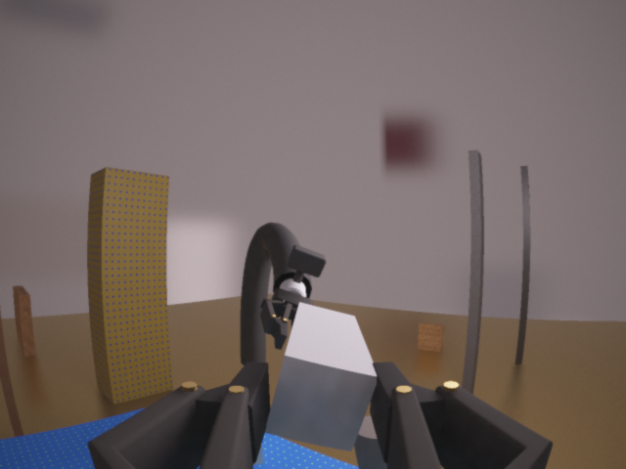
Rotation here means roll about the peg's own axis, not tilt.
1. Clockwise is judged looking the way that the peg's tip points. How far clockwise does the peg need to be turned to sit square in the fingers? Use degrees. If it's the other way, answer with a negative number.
-15

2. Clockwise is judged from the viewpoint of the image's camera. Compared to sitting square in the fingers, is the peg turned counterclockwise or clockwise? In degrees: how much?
15° clockwise

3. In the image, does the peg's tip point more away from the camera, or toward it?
away

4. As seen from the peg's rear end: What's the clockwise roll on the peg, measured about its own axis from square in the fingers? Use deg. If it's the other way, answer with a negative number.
15

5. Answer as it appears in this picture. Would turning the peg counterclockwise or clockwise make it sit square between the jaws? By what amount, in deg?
15° counterclockwise
